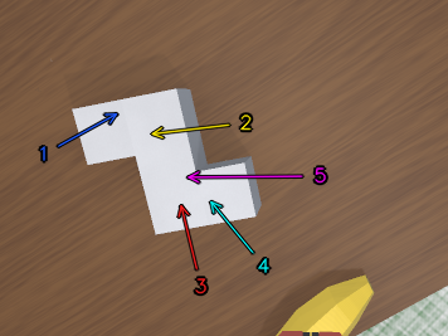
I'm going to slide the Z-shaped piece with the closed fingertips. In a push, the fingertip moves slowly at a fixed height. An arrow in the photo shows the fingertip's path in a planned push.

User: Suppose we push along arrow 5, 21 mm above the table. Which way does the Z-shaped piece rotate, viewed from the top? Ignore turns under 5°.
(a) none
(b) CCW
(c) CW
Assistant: c

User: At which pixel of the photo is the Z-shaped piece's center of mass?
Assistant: (173, 160)

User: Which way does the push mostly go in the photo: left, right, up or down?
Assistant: left

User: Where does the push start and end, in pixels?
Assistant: From (302, 176) to (188, 177)
